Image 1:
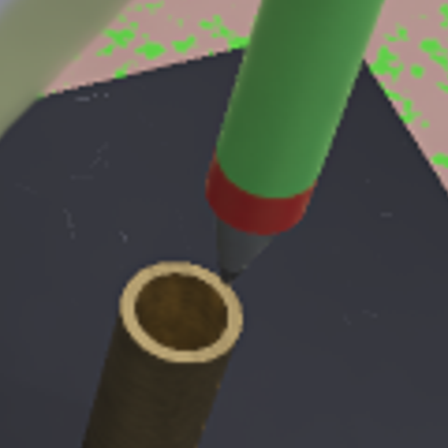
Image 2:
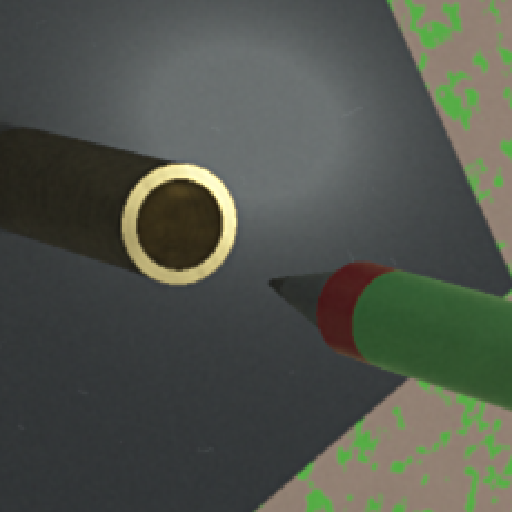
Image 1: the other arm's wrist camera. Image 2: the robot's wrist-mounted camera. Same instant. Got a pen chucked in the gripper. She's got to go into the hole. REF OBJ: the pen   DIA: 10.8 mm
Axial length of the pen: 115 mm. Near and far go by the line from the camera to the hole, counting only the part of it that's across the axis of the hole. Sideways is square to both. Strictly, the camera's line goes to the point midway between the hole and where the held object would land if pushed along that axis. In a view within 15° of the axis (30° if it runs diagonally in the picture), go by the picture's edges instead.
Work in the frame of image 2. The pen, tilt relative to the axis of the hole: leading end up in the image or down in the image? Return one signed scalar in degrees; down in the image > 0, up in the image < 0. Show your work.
Leading end at (272, 283)
30 mm back along its center line: (438, 333)
If it were straight, that would be at (438, 333)
The difference has a component of 0.0 px down in the image
At about 9.47 px/mm, that's 0.0 / 9.47 = 0.0 mm
Its tail end leans asin(0.0 / 30) = 0° that way
=> 0

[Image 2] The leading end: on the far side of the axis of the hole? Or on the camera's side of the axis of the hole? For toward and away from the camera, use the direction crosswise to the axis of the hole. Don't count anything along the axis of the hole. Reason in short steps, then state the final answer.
Image 2: leading end at (272, 283), hole at (180, 224)
Image 1: leading end at (225, 281), hole at (181, 311)
Let g be the gap along the axis, d the offset away from image 2's camera, and s the offset downward in image 2
s ≈ 3.6 mm
In image 2 it looks 11.1 mm out along the axis: 0.52 g + 0.86 d - 0.02 s = 11.1
In image 1 it looks 4.7 mm out along the axis: 0.58 g - 0.16 d - 0.8 s = 4.7
Solving: g = 14.3 mm, d = 4.4 mm
=> far side
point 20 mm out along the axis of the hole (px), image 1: (213, 212)
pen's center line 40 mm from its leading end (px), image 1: (306, 45)
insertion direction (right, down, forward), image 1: [-0.03, 0.57, 0.82]
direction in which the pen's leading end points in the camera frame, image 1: [-0.03, 0.57, 0.82]
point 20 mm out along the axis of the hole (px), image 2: (278, 252)
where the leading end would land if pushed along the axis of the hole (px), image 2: (205, 262)
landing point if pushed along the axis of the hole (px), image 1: (202, 349)
